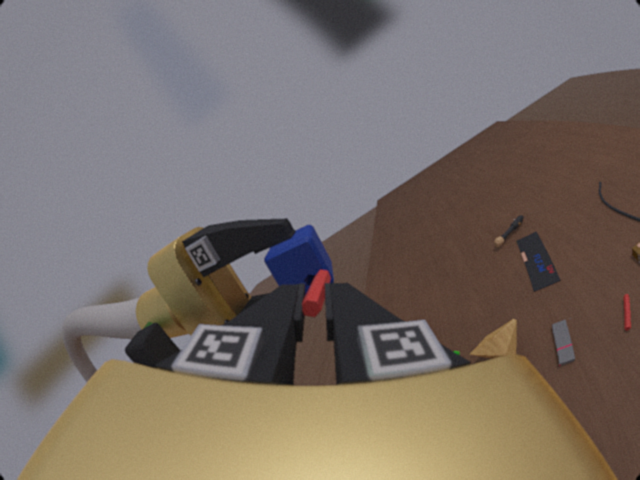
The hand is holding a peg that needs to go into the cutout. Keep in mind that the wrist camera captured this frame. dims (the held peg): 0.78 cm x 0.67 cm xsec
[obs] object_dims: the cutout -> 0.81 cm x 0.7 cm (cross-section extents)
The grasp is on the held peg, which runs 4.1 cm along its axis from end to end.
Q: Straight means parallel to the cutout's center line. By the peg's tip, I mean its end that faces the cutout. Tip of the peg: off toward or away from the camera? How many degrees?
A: Away, 9°

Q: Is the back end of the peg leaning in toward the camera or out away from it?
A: toward

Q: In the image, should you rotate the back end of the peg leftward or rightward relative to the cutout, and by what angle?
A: Rightward, 7°

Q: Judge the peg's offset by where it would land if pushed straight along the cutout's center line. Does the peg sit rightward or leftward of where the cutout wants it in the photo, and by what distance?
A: Rightward, 6.2 mm

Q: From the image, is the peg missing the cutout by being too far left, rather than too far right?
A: No

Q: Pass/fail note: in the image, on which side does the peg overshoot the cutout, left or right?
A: Right

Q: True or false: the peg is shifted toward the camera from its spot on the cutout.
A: True
